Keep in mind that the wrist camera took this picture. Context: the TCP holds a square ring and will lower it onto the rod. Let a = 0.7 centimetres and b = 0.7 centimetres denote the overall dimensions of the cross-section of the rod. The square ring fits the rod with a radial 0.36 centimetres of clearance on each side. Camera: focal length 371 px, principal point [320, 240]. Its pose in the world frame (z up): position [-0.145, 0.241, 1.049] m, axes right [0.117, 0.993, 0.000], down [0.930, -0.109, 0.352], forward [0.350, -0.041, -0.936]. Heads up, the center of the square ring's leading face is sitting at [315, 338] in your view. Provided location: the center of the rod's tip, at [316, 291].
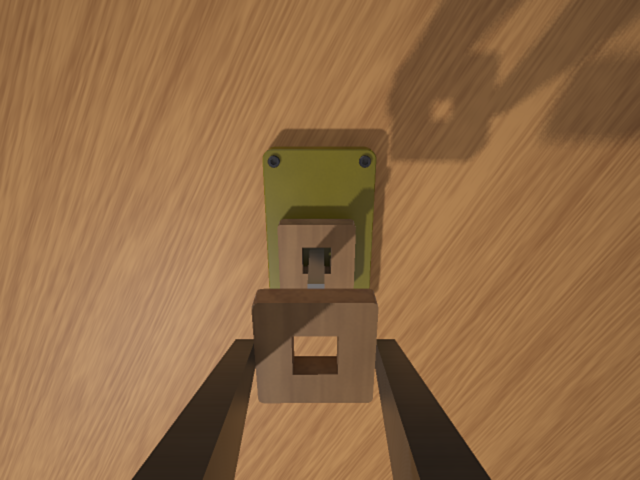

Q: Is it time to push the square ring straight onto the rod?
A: Yes. It's lined up and straight, so guide it straight on.
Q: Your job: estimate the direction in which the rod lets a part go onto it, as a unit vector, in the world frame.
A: [0.00, 0.00, -1.00]
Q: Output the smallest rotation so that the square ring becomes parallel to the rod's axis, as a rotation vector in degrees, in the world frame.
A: [0, 0, 0]
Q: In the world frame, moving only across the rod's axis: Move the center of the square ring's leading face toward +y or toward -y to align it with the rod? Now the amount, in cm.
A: -y, 0.01 cm
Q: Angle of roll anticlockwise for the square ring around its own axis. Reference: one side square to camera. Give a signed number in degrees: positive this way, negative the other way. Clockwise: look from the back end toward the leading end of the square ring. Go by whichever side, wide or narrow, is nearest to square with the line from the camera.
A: 1
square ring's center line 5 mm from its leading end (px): [315, 347]
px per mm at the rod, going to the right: 2.4
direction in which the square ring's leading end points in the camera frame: [0.00, -0.35, 0.94]
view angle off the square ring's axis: 35 deg
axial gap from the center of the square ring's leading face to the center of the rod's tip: 3.16 cm
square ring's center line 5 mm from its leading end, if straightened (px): [315, 347]
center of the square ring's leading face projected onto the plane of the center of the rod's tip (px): [316, 291]
